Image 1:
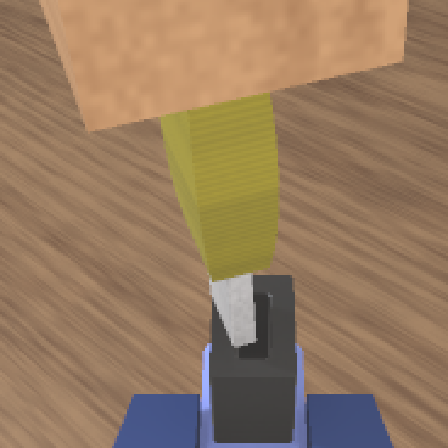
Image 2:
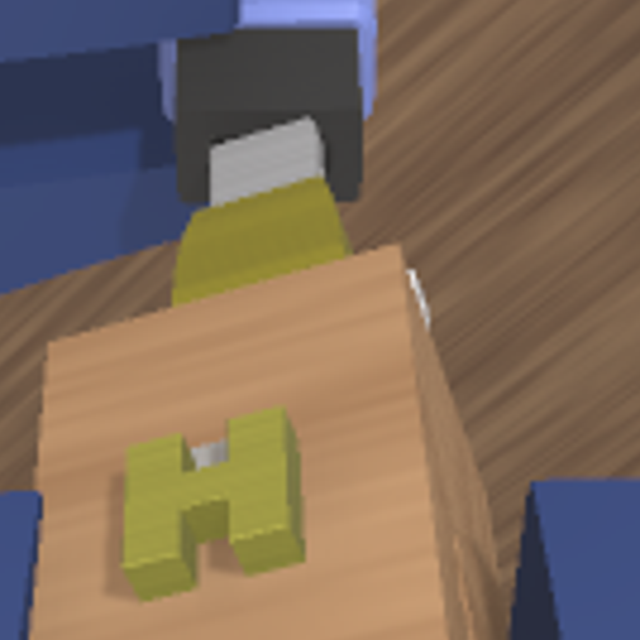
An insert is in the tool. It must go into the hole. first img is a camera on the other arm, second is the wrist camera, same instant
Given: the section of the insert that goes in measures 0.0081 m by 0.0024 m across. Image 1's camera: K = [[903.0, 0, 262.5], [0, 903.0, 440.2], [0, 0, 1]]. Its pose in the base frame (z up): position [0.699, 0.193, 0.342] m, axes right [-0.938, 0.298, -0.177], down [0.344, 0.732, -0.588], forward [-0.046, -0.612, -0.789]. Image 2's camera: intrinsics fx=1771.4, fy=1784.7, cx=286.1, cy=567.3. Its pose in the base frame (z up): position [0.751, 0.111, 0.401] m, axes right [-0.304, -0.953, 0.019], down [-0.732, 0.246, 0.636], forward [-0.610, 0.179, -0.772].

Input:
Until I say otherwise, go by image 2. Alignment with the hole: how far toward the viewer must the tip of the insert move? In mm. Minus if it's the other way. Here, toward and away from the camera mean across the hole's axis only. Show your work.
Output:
Image 2: tip at (265, 144), hole at (269, 157)
Image 1: tip at (233, 318), hole at (253, 323)
Let g be the gap along the axis, d the offset away from image 2's camera, and s the offset to the right in image 2
s ≈ -0.2 mm
In image 2 it looks -1.0 mm out along the axis: 0.6 g + 0.8 d = -1.0
In image 1 it looks -2.0 mm across the axis (right is positive): 1.0 d = -2.0
Solving: g = 1.0 mm, d = -2.0 mm
So: -2.0
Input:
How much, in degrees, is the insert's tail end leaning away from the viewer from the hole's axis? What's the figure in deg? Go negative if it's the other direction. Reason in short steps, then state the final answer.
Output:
If it were straight, the insert would be seen about 37° from end-on
It's seen about 34° from end-on
Its tail end leans 37 - 34 = 3° toward the viewer, so its tip points away from the viewer
So: -3
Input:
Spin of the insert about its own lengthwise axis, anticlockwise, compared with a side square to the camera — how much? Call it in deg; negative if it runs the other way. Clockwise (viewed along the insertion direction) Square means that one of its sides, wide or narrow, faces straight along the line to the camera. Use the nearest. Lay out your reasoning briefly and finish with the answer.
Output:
Across its tip, its midline runs from (217, 158) to (314, 129)
Square to the camera, that would run from (214, 146) to (317, 142)
So it's rolled about 17° anticlockwise
So: 17
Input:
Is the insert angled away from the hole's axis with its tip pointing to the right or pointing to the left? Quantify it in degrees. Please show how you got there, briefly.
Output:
Tip at (265, 144)
30 mm back along its center line: (277, 416)
If it were straight, that would be at (270, 434)
The difference has a component of 7.9 px to the right
At about 15.69 px/mm, that's 7.9 / 15.69 = 0.5 mm
Its tail end leans asin(0.5 / 30) = 1° that way, so its tip points to the left
So: left, 1°
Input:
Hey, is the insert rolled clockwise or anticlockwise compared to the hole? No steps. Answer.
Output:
anticlockwise
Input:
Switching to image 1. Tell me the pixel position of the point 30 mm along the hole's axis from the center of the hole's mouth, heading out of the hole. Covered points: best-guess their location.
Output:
(252, 41)
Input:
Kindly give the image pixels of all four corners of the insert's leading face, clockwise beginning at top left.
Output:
(211, 296), (232, 290), (255, 341), (234, 347)
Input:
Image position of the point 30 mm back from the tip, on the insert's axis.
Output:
(204, 26)
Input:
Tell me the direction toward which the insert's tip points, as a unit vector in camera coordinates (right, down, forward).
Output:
[0.04, 0.61, 0.79]
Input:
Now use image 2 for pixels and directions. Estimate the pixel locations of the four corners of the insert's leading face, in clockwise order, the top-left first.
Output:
(212, 146), (310, 117), (319, 141), (222, 170)
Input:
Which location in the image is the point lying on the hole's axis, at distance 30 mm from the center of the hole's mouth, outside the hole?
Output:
(273, 444)
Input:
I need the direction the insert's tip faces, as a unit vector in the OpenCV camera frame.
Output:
[-0.03, -0.73, 0.68]
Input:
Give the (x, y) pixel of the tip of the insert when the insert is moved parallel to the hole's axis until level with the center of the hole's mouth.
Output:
(265, 135)
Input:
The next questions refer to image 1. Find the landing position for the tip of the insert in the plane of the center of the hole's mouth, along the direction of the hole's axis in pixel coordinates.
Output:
(233, 325)
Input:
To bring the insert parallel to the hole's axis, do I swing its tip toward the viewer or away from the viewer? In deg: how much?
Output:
away, 1°
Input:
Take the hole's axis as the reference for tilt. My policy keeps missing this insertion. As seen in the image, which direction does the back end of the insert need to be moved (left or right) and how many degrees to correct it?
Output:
Right, 3 degrees
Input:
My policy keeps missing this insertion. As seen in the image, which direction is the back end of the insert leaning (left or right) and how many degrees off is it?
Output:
Left, 3 degrees
